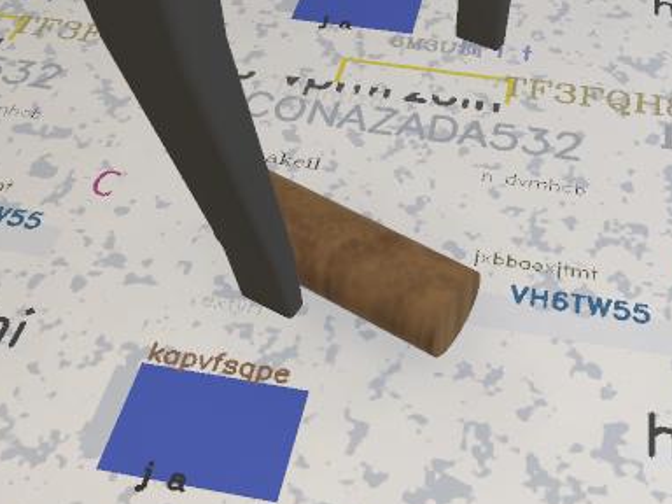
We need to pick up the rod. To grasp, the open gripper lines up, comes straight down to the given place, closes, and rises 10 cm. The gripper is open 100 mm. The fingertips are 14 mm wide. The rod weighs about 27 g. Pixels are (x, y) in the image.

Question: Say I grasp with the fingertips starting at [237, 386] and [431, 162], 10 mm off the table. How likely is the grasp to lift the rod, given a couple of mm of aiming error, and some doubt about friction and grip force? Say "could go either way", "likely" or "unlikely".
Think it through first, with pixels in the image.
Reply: Way in: clear.
The fingers overlap it by 17 mm from their tips.
Width at the pads: 26 mm
Once gripped, the pads press on it head-on.
Weight: about 27 g
Center of mass: [344, 256], 0 mm horizontally from the middle of where it's gripped
The pads can hold that.
Answer: likely
